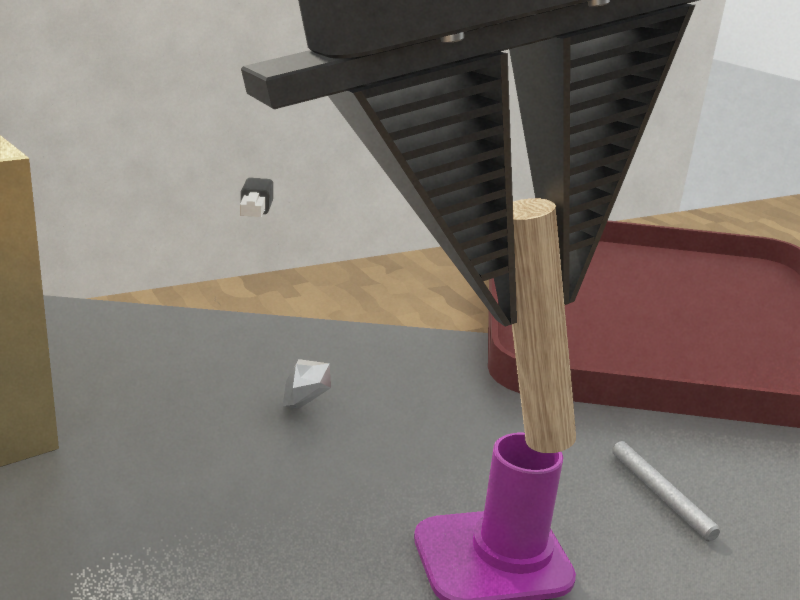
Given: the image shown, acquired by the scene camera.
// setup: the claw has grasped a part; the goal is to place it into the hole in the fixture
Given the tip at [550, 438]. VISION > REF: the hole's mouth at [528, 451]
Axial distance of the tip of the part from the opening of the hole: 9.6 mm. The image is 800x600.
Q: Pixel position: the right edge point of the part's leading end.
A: [576, 438]
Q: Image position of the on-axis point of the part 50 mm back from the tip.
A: [532, 264]
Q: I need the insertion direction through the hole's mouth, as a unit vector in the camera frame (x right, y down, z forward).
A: [-0.08, 0.90, 0.42]
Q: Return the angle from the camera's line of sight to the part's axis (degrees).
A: 55°
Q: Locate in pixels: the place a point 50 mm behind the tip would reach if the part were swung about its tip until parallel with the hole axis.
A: [582, 261]
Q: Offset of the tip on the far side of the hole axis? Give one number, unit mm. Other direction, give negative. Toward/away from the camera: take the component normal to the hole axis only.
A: -6
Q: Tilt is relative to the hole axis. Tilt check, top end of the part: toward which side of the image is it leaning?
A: Left
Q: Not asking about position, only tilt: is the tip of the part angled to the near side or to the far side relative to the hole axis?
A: Far side
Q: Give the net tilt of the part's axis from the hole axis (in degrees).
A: 14°
